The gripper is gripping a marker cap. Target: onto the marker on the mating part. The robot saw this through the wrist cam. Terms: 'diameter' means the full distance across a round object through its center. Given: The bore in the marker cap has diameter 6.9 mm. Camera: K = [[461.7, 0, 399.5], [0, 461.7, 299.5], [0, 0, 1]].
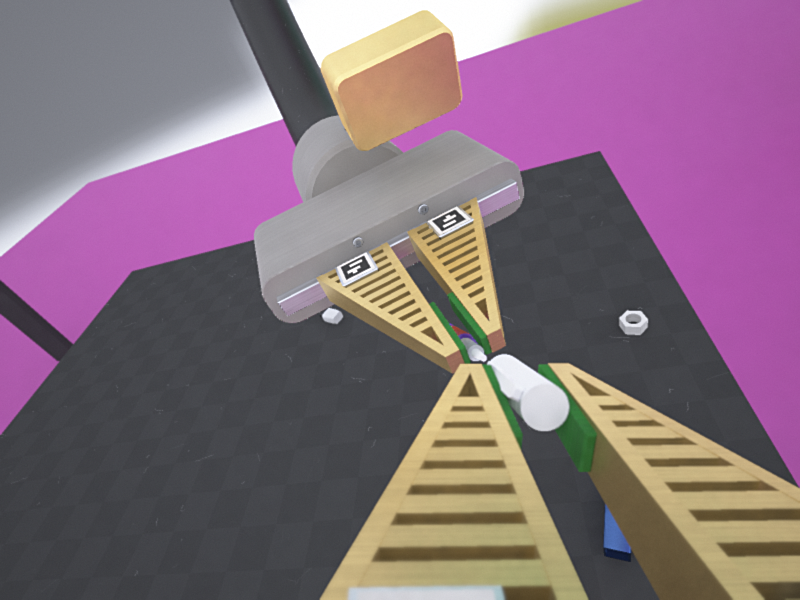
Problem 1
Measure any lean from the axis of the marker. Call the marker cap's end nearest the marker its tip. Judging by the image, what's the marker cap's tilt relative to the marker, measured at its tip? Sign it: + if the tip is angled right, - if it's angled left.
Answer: 4°

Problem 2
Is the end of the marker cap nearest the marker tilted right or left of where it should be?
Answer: right
